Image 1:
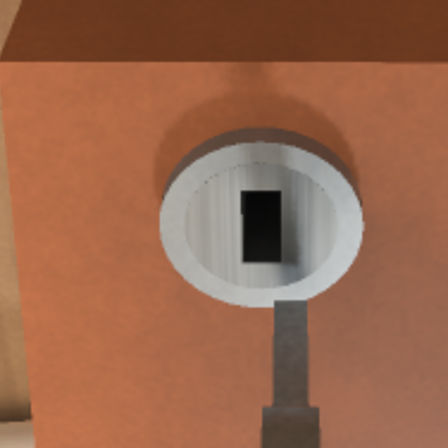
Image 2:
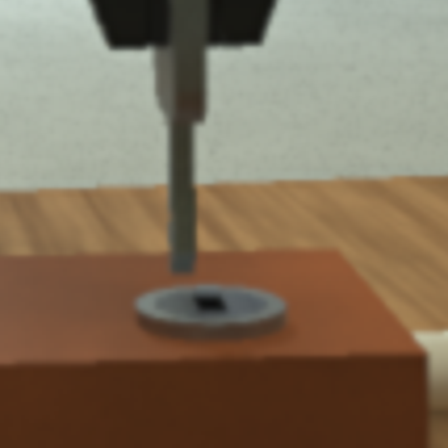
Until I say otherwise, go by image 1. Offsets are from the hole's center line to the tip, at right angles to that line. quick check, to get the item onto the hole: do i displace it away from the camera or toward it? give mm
toward the camera, 6.6 mm
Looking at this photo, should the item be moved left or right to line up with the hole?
It should be moved left.
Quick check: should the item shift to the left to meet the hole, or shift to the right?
It should shift to the left.
